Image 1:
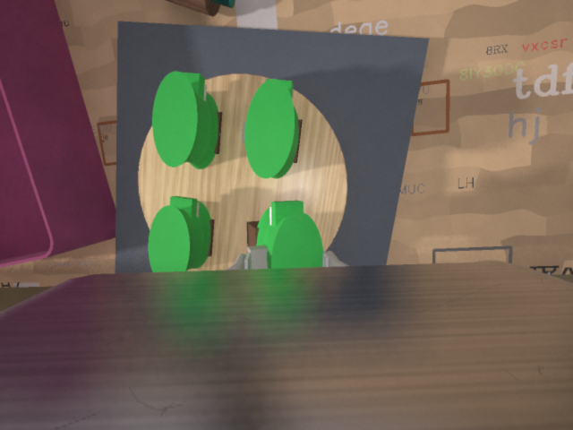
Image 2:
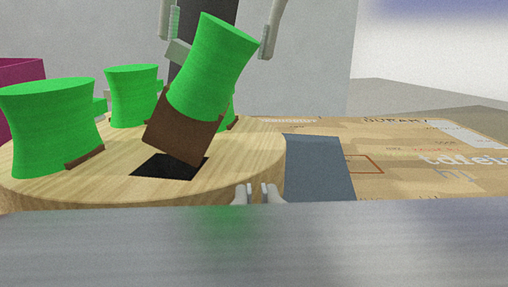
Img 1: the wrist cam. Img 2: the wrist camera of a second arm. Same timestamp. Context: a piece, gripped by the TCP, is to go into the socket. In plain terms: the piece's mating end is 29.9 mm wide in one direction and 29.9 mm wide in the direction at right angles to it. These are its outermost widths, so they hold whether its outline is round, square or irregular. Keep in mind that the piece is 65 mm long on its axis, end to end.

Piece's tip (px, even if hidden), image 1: (266, 239)
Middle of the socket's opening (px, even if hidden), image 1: (267, 246)
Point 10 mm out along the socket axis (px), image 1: (264, 249)
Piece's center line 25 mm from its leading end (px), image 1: (276, 247)
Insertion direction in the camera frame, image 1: [0.13, -0.15, 0.98]
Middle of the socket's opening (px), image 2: (171, 165)
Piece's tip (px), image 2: (176, 144)
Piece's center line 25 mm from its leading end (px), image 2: (196, 103)
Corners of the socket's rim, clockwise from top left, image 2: (127, 175), (156, 152), (209, 157), (191, 181)
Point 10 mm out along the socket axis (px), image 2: (170, 147)
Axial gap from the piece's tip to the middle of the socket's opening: 8.5 mm
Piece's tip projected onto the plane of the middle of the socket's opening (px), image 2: (177, 160)
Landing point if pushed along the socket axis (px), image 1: (268, 237)

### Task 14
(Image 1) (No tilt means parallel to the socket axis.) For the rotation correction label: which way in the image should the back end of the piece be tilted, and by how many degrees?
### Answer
Left, 26.6°

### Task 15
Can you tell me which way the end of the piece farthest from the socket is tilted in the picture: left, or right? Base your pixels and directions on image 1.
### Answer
Right

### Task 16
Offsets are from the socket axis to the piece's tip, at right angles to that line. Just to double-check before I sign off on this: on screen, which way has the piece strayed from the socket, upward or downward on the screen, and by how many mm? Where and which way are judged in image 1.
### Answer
Upward, 7.6 mm

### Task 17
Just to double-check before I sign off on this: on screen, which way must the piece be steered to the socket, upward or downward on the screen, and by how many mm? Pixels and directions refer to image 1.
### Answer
Downward, 7.6 mm

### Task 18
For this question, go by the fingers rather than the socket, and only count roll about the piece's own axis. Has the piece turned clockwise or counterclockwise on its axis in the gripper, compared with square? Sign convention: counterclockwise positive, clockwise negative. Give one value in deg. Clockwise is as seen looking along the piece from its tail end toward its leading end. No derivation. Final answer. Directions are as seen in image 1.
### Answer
-0.5

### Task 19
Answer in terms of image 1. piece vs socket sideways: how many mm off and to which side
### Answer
1.0 mm, right

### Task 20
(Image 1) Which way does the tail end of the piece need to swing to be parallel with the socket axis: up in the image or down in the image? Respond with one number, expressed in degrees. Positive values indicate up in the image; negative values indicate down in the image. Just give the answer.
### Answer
0.0

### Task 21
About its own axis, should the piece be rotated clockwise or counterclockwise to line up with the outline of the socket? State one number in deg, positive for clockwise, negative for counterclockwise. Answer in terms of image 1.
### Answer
7.6

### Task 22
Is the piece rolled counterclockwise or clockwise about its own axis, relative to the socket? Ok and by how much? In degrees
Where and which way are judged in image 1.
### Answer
7.6° counterclockwise

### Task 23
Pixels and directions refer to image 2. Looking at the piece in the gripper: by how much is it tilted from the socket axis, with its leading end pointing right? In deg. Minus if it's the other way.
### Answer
-25.5

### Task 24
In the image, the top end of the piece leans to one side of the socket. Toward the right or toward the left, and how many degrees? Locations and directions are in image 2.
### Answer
Toward the right, 25.5°

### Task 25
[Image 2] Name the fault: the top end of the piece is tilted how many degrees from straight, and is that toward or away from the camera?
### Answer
7.9 degrees toward the camera

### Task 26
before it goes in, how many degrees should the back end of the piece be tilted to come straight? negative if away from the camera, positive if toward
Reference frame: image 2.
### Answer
-7.9°
